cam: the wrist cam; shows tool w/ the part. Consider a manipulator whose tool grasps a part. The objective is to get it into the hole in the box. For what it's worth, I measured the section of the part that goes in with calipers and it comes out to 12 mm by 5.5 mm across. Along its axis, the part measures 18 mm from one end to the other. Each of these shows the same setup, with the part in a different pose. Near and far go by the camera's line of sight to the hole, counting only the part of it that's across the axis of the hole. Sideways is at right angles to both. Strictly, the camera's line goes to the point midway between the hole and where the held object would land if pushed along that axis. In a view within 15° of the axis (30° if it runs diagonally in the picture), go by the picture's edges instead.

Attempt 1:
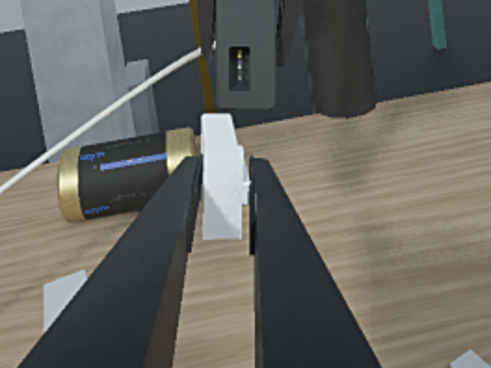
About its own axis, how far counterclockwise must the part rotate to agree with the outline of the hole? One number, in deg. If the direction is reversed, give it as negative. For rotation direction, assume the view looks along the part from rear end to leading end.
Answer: +2

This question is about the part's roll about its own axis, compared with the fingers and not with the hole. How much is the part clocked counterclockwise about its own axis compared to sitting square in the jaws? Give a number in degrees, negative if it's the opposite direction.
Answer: 0

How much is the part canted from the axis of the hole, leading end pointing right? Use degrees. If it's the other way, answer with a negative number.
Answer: -7
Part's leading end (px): (215, 145)
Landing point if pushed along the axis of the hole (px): (225, 68)
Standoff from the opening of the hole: 48 mm

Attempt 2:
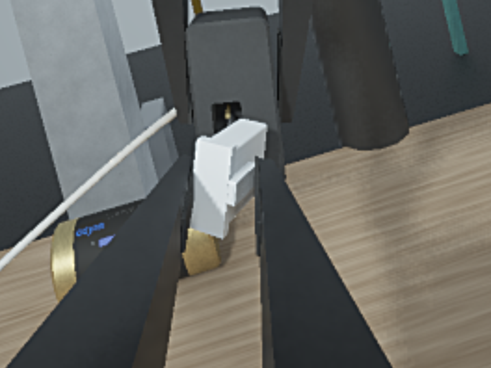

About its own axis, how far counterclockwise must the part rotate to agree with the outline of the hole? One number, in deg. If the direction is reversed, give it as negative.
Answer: +12

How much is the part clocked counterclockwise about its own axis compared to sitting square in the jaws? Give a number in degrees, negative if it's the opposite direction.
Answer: -5

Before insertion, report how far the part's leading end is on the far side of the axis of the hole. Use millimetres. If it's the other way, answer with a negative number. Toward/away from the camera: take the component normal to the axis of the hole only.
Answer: +2

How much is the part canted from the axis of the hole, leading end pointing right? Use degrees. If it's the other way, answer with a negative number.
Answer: +21
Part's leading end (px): (250, 153)
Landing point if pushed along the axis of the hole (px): (250, 143)
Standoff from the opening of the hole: 5 mm

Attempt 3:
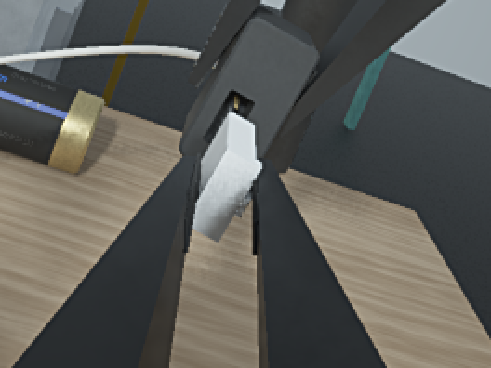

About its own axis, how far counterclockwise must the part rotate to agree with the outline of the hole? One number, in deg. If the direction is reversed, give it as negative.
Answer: 0

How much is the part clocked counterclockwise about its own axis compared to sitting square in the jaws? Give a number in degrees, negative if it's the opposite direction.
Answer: -28

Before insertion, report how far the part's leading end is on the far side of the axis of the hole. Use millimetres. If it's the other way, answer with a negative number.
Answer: 0

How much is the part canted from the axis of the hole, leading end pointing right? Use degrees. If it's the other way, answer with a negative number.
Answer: 0
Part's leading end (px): (226, 145)
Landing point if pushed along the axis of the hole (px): (228, 121)
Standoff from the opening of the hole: 11 mm

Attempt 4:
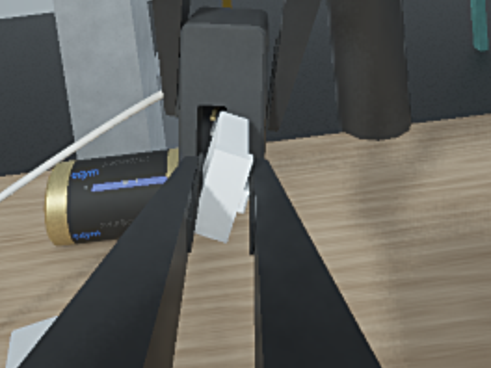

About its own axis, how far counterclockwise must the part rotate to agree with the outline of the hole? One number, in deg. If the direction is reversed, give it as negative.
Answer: +16

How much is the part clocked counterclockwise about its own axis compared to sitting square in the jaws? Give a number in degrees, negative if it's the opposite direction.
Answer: -16

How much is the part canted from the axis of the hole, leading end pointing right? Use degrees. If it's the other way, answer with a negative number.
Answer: -4
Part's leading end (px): (225, 145)
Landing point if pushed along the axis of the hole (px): (227, 137)
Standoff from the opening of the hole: 3 mm

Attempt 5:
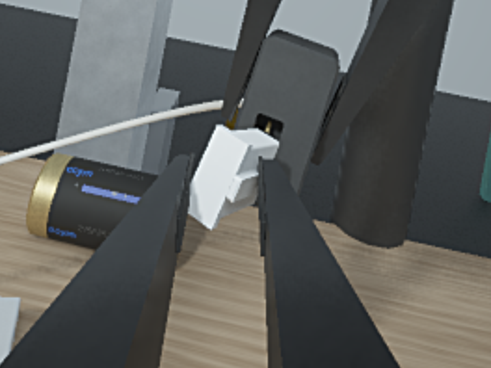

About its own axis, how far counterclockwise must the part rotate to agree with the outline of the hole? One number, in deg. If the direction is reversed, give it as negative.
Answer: +5

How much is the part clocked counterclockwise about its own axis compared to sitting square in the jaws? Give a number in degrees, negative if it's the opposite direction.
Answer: -25

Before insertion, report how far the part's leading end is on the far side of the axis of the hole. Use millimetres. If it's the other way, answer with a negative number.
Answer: 0

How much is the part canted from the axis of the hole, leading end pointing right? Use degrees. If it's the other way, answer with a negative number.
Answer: +17
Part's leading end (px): (254, 165)
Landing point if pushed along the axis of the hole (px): (261, 147)
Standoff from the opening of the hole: 11 mm

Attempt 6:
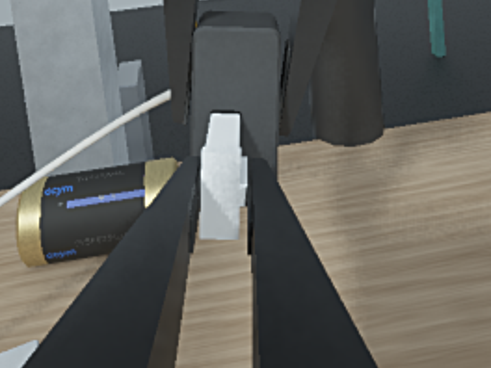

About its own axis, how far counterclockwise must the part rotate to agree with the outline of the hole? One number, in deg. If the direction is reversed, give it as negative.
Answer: 0

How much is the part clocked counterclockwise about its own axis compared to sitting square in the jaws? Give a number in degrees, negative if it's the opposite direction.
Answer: 0

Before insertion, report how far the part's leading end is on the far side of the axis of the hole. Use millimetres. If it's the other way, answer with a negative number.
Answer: 0

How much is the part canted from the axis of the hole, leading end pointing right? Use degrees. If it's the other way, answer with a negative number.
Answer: 0
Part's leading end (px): (224, 145)
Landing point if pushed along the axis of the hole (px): (225, 143)
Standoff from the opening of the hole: 1 mm

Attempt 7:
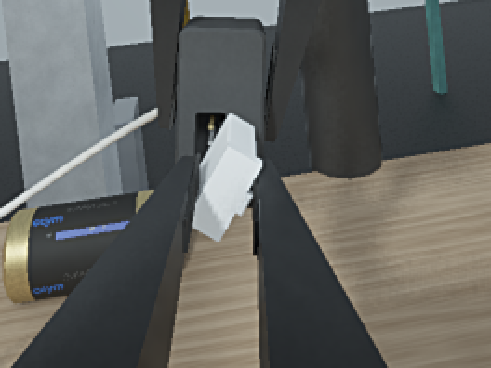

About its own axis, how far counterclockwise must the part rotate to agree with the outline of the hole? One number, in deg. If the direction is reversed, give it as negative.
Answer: +28

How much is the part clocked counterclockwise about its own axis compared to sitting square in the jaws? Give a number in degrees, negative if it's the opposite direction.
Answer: -28

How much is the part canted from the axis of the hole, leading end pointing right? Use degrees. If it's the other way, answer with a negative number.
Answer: -1
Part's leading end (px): (226, 147)
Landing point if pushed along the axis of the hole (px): (226, 146)
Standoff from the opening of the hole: 0 mm

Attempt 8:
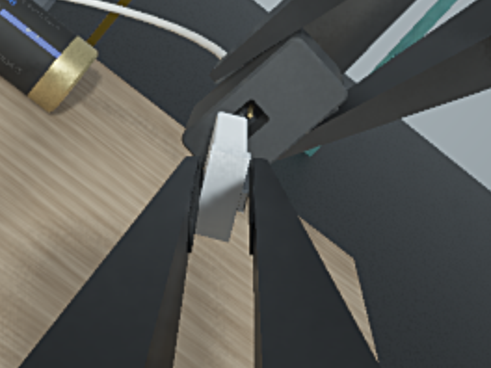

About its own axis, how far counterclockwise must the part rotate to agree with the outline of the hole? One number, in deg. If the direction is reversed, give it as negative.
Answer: -34

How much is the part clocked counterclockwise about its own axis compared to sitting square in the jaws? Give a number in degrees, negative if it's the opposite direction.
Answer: -12

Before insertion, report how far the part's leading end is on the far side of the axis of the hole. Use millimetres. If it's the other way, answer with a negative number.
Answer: 0

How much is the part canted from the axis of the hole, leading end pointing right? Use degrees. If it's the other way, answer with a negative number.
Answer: -3
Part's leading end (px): (225, 145)
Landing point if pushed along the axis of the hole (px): (229, 123)
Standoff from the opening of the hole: 10 mm
